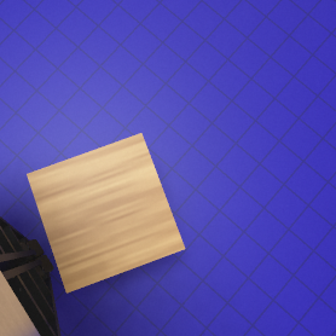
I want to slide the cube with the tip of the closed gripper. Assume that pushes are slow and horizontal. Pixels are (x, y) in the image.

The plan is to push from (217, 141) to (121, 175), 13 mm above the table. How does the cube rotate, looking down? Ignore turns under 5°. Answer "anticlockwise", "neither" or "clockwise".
anticlockwise
